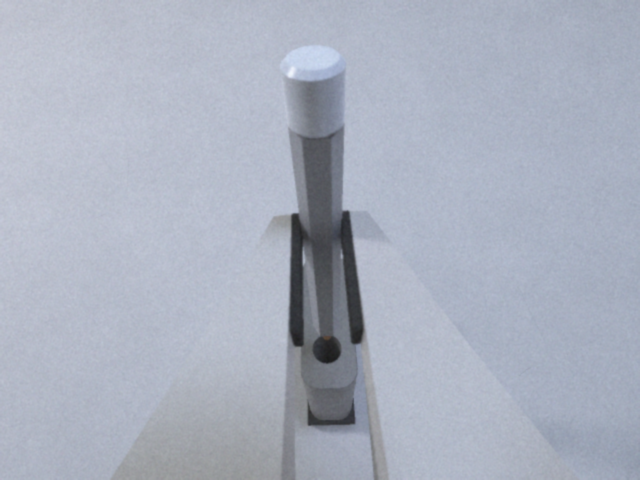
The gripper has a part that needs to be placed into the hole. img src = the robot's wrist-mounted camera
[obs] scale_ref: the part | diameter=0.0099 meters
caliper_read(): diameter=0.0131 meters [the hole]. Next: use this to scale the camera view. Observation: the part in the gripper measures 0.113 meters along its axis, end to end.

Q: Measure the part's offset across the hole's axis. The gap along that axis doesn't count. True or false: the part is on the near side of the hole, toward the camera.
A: True
